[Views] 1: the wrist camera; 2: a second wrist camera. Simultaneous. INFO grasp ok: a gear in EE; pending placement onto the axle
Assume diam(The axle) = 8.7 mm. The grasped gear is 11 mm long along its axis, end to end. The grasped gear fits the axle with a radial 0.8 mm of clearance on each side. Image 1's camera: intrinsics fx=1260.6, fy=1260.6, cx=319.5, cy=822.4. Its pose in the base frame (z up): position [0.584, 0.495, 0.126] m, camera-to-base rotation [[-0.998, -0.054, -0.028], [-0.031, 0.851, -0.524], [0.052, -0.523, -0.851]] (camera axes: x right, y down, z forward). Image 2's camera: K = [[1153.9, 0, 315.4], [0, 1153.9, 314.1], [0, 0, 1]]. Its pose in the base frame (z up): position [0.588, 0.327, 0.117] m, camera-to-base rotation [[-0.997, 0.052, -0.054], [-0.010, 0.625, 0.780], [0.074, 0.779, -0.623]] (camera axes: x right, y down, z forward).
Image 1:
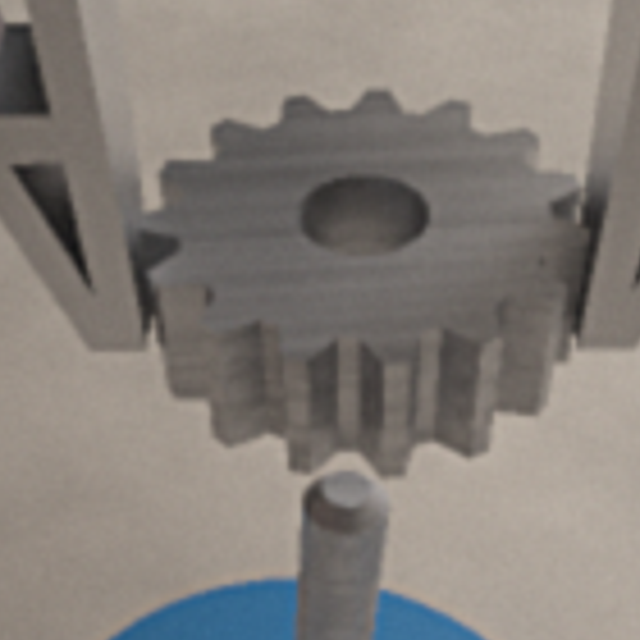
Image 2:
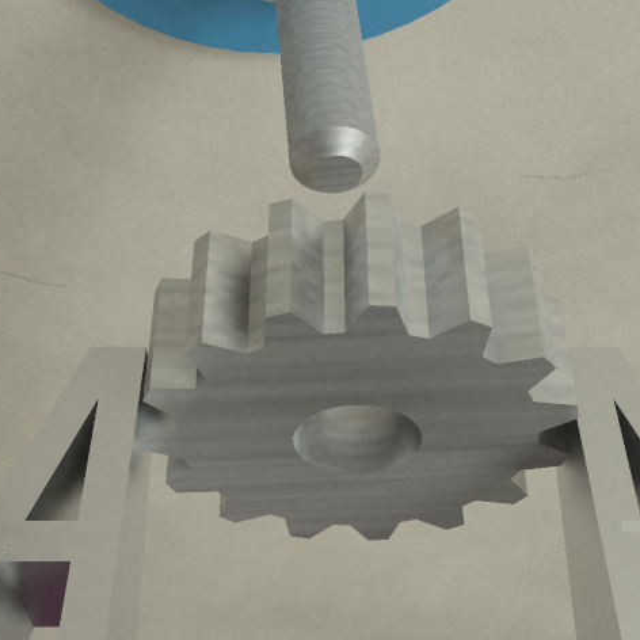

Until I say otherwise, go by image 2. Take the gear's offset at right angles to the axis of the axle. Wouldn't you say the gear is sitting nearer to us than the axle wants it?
No

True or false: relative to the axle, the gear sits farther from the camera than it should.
True

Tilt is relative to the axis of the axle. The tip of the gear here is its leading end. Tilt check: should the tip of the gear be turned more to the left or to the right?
left

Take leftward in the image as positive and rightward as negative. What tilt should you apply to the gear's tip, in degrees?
4°

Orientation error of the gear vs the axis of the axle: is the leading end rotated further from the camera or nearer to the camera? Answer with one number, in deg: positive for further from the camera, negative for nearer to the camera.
0
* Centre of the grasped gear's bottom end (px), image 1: [362, 332]
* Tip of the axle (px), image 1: [347, 488]
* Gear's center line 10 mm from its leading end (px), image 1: [363, 222]
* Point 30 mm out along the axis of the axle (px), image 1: [375, 194]
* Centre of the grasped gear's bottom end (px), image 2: [354, 333]
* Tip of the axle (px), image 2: [336, 174]
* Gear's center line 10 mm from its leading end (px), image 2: [357, 434]
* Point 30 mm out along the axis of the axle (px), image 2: [369, 445]
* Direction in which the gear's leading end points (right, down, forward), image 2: [0.00, -0.79, 0.62]
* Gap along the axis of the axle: 18.3 mm
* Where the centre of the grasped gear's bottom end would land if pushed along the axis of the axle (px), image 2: [336, 181]
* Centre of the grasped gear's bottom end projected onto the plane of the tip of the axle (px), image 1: [347, 494]
